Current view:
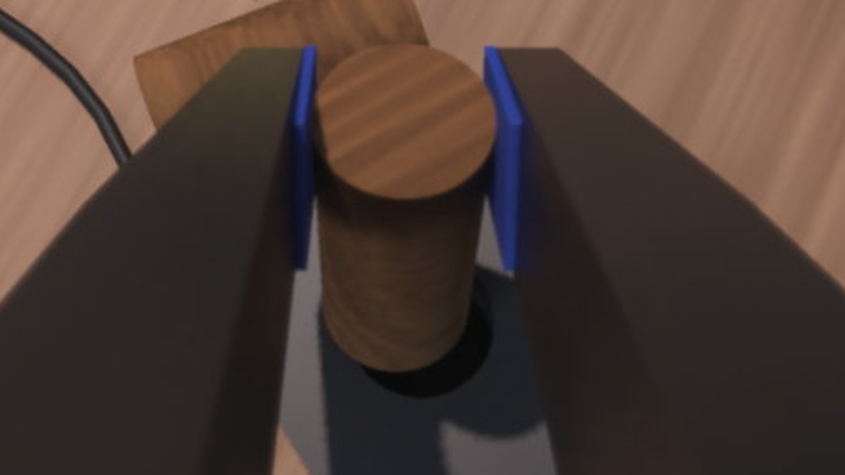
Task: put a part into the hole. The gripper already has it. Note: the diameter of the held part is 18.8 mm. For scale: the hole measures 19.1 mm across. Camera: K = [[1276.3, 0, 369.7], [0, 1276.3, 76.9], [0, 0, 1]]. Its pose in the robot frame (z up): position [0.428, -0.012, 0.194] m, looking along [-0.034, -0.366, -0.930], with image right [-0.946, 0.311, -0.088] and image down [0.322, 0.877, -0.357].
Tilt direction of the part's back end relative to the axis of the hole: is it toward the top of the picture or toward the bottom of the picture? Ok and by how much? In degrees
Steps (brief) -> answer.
Bottom at (395, 302)
30 mm back along its center line: (400, 183)
If it were straight, that would be at (376, 247)
The difference has a component of 66.7 px toward the top of the picture
At about 9.0 px/mm, that's 66.7 / 9.0 = 7.4 mm
Its back end leans asin(7.4 / 30) = 14° that way, so its bottom points toward the bottom of the picture
Answer: Up, 14°

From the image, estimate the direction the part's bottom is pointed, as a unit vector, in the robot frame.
[0.16, 0.21, -0.97]

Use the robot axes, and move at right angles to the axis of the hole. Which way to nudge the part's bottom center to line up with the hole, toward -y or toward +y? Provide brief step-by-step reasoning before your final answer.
Move to the right ≈ 3.0 mm, along [-0.95, 0.31, 0.00]
Move toward the bottom of the picture ≈ 2.3 mm, along [0.31, 0.95, 0.00]
y: 3.0 × 0.31 + 2.3 × 0.95 = 3.1 mm
Answer: +y

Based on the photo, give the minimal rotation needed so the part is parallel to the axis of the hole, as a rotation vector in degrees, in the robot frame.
[-12, 9, 0]

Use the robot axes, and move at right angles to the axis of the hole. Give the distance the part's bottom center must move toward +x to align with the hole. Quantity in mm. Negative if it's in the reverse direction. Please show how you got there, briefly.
Move to the right ≈ 3.0 mm, along [-0.95, 0.31, 0.00]
Move toward the bottom of the picture ≈ 2.3 mm, along [0.31, 0.95, 0.00]
x: 3.0 × -0.95 + 2.3 × 0.31 = -2.1 mm
Answer: -2.1

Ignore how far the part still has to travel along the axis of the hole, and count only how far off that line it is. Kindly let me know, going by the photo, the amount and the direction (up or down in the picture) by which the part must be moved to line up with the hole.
Down, 2.3 mm

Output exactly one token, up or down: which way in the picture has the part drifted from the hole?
up

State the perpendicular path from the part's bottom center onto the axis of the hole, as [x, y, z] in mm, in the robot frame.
[-2.2, 3.1, 0.0]

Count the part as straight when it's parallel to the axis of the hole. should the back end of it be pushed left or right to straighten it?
left

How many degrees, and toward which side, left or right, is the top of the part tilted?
5 degrees, right
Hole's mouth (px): (420, 323)
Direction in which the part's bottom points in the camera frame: [0.00, 0.58, 0.82]
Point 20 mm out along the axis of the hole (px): (411, 292)

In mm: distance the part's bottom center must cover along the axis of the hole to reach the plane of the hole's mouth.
Hard to tell from nearly end-on: probably 0 to 10 mm. A look from the side would settle it.
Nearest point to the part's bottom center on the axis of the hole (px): (419, 319)
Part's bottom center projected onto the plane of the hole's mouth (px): (397, 306)
